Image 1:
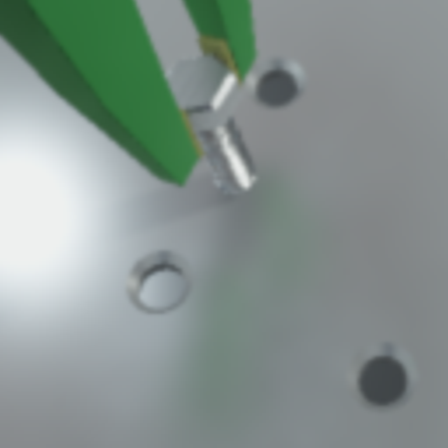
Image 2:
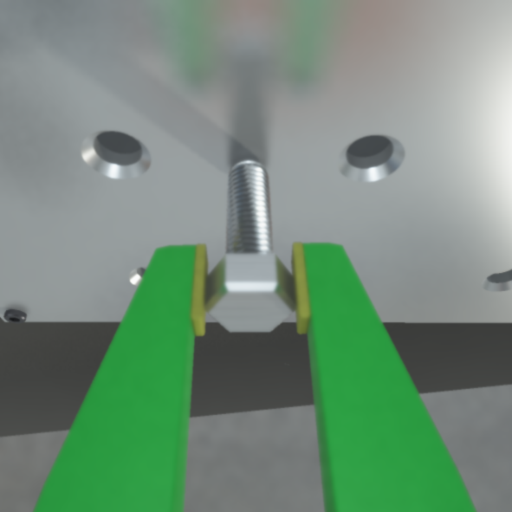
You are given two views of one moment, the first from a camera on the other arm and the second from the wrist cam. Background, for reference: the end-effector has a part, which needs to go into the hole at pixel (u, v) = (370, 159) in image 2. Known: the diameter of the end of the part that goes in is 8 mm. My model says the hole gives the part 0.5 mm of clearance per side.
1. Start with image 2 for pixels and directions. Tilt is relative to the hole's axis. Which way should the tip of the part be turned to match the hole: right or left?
Right
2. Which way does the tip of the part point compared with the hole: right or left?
Left
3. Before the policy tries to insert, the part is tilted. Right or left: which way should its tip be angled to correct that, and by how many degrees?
Right, 2 degrees
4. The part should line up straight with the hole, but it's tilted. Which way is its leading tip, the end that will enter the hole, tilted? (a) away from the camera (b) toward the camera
a
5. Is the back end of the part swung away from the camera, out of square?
No
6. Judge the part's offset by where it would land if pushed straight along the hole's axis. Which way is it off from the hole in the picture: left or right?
Left
